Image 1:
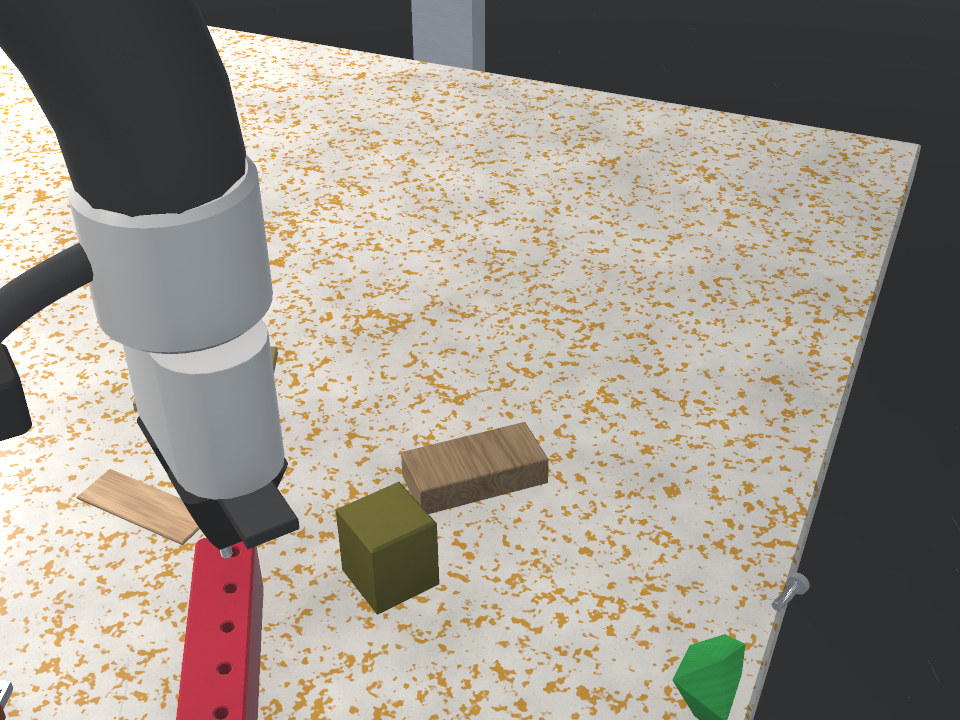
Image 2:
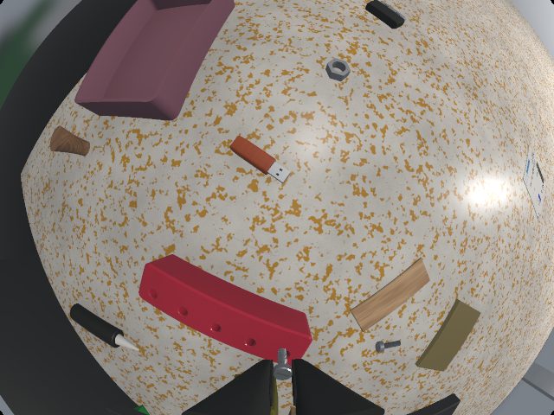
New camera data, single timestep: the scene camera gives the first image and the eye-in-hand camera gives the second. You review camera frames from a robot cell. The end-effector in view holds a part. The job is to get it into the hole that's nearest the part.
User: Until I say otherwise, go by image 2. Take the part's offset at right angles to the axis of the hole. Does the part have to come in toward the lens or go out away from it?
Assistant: out
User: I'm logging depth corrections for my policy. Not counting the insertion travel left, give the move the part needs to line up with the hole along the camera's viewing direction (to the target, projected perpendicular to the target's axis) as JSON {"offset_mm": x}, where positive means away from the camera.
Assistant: {"offset_mm": 3.4}
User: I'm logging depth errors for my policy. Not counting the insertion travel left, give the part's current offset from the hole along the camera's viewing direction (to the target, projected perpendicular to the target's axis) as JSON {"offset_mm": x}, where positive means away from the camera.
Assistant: {"offset_mm": -3.4}
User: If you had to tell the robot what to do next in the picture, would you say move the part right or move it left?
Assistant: I'd say move it right.
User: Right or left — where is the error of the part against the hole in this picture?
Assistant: Left
